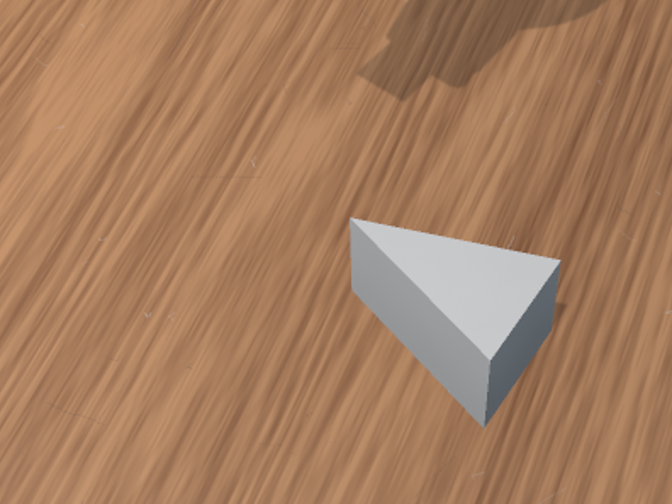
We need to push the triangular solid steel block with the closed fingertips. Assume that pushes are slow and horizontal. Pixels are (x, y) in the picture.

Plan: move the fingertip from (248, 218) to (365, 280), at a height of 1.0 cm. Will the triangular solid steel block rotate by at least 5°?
No
